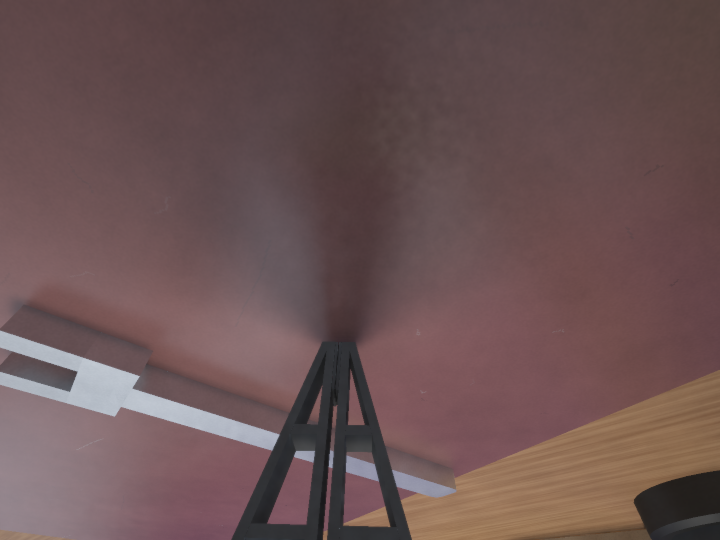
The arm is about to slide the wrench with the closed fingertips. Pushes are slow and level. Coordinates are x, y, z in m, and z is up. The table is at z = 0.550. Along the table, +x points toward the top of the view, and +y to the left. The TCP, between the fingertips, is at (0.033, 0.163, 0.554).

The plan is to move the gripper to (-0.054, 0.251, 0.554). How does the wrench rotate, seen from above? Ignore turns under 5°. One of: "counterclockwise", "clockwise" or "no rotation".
counterclockwise

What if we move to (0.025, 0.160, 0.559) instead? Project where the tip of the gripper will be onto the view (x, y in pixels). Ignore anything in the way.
(348, 377)

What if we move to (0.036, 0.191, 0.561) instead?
(248, 361)
